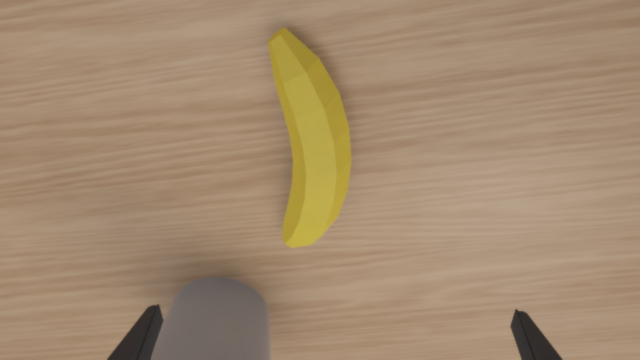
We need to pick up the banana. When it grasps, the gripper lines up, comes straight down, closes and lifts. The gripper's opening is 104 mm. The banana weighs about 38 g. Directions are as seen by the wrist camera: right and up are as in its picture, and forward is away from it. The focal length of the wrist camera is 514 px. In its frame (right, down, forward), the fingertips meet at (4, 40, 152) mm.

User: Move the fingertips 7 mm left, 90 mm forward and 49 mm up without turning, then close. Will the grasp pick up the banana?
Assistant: Yes

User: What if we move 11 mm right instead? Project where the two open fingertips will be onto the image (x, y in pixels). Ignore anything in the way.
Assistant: (197, 312) and (549, 317)

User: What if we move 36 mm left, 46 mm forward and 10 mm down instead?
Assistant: (105, 307) and (373, 311)
